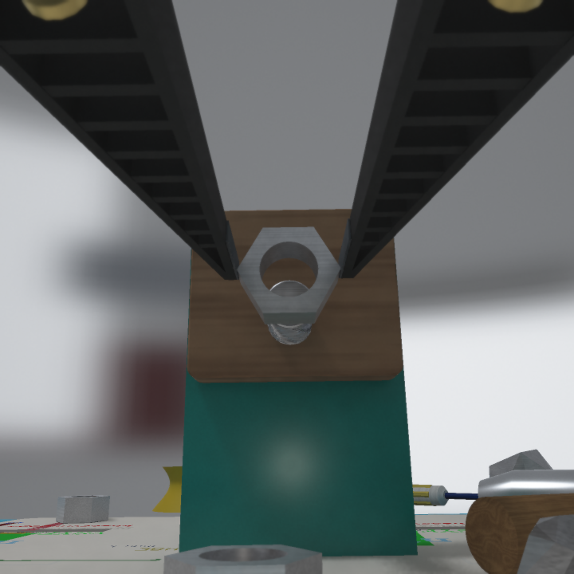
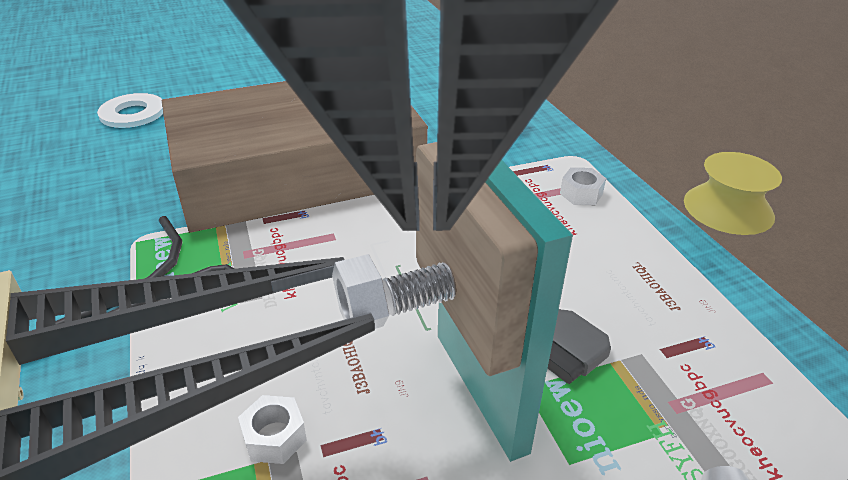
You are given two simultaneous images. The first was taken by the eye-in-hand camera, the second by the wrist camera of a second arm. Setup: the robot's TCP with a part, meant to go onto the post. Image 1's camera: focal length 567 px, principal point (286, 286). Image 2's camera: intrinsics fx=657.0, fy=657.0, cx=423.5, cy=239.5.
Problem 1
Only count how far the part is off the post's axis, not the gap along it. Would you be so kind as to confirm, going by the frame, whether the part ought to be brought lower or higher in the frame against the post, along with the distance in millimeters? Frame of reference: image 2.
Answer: Lower, 4 mm
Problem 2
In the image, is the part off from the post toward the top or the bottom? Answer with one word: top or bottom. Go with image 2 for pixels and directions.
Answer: top
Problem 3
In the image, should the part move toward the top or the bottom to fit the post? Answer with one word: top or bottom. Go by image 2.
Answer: bottom
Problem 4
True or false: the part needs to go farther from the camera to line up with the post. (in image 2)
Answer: True
